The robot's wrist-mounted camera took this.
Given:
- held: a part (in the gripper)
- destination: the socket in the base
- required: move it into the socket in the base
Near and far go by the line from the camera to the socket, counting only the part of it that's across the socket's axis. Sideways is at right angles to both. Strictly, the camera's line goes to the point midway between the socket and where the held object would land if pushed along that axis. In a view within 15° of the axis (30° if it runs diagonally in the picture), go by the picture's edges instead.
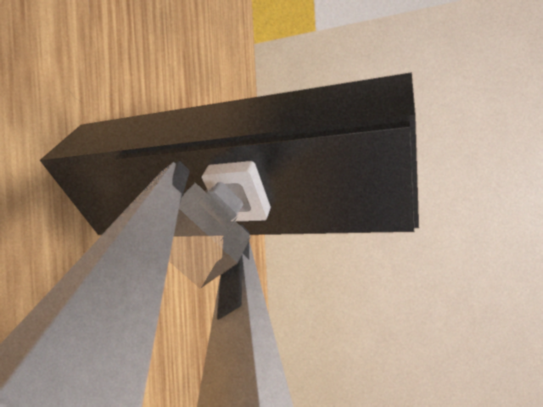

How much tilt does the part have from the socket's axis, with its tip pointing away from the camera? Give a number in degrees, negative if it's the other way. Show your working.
Tip at x=225, y=197
30 mm back along its center line: x=193, y=242
If it were straight, that would be at x=197, y=256
The difference has a component of 9.4 px nearer to the camera
At about 1.77 px/mm, that's 9.4 / 1.77 = 5.3 mm
Its tail end leans asin(5.3 / 30) = 10° that way, so its tip points further from the camera
Answer: 10

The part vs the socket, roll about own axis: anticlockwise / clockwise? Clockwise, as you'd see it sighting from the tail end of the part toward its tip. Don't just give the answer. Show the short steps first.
Across its tip, its midline runs from x=214, y=186 to x=237, y=208
Matched to the socket, that would run from x=221, y=183 to x=230, y=211
So it's rolled about 33° anticlockwise
Answer: Anticlockwise

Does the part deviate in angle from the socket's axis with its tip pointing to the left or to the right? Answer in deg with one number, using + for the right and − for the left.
6

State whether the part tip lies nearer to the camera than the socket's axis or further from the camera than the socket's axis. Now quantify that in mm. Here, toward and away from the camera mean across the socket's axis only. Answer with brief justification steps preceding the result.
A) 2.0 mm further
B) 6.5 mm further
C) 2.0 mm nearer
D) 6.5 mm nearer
Tip at x=225, y=197, socket at x=235, y=198
Gap along the axis ≈ 3.8 mm
Pushed straight in, it lands at x=228, y=191
Its miss has a component of 3.6 px nearer to the camera
Scale that way ≈ 1.76 px/mm
Offset = 3.6 / 1.76 = 2.0 mm
Answer: C

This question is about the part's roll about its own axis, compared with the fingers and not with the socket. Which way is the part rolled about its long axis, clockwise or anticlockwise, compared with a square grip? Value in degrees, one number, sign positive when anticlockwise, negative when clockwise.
10

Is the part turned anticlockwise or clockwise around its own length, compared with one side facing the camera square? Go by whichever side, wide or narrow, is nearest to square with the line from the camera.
Clockwise

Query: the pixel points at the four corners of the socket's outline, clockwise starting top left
x=216, y=184, x=241, y=182, x=252, y=211, x=229, y=212

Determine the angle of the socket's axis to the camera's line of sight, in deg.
46 deg

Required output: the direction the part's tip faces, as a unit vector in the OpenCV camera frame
[0.25, -0.50, 0.83]
